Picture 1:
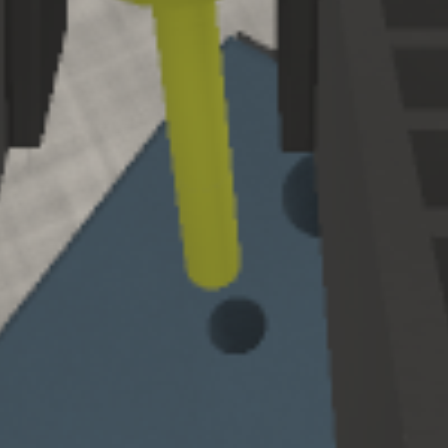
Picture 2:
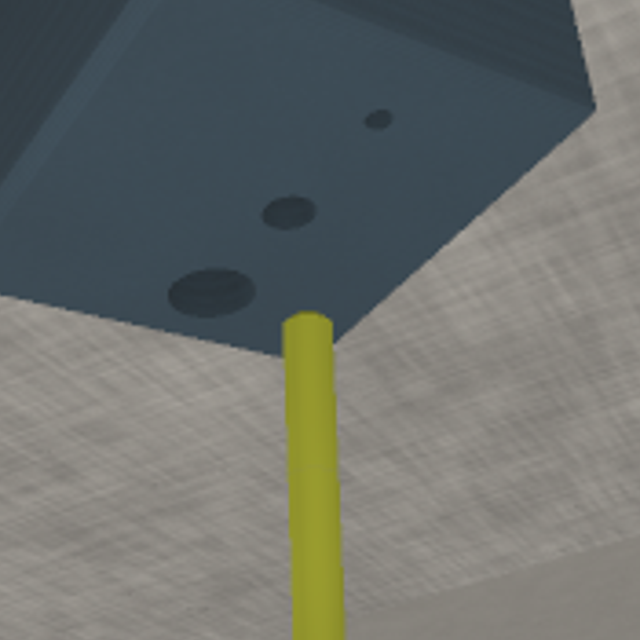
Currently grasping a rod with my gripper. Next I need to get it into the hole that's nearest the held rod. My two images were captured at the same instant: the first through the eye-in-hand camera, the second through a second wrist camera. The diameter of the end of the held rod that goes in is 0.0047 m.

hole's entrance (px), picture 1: [236, 325]
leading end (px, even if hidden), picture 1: [213, 268]
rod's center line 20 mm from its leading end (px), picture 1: [198, 137]
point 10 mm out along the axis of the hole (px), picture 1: [220, 277]
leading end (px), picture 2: [307, 318]
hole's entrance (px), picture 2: [289, 213]
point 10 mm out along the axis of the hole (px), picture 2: [302, 300]
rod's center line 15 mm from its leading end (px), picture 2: [313, 466]
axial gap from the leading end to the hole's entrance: 12.1 mm
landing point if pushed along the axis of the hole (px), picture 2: [292, 212]
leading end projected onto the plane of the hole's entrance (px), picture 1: [234, 327]
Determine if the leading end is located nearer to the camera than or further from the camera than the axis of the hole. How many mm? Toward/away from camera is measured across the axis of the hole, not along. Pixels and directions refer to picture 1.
0.1 mm nearer
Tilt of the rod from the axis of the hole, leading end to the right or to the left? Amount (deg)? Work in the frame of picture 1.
6.6° left
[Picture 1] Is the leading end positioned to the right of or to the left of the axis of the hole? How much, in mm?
0.3 mm left
